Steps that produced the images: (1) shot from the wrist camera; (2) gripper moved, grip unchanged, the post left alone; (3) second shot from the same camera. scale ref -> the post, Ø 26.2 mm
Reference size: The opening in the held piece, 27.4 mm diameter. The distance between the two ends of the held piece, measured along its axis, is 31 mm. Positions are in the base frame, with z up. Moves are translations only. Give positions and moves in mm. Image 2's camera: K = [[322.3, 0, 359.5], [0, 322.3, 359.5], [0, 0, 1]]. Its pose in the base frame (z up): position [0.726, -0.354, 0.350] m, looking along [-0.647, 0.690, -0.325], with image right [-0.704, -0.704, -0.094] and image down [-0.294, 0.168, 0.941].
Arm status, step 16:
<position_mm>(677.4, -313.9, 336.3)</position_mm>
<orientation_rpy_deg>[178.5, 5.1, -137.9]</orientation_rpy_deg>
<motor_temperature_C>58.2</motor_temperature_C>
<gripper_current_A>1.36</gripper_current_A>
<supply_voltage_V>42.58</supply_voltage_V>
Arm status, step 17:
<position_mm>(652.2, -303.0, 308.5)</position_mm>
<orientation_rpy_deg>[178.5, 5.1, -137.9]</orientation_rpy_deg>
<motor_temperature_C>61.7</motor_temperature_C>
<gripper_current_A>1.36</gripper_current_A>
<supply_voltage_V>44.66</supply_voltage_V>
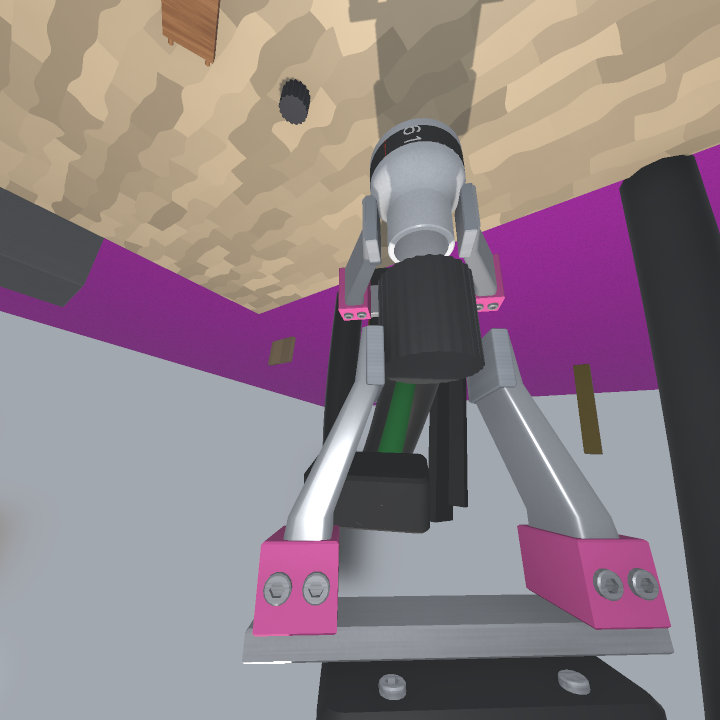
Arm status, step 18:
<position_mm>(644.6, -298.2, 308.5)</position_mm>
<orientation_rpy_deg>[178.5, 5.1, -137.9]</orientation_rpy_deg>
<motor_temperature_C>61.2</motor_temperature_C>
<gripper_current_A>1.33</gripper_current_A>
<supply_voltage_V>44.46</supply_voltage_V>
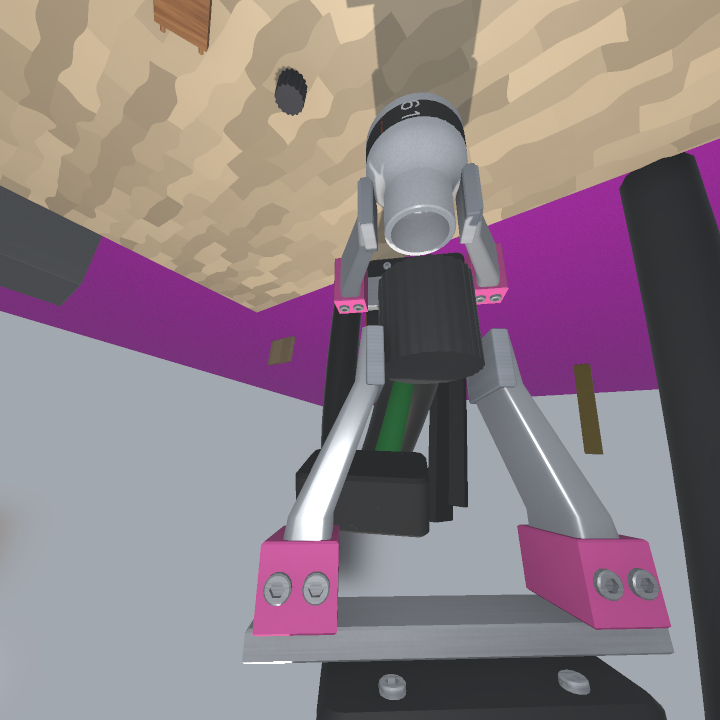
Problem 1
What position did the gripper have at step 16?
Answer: (677.4, -313.9, 336.3)
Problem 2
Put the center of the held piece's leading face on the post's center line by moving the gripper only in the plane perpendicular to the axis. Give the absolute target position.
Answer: (644.3, -297.7, 308.5)
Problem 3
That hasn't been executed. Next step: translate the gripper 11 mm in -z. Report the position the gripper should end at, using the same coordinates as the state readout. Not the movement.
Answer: (644.6, -298.2, 297.5)
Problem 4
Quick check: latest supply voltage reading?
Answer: 44.46 V
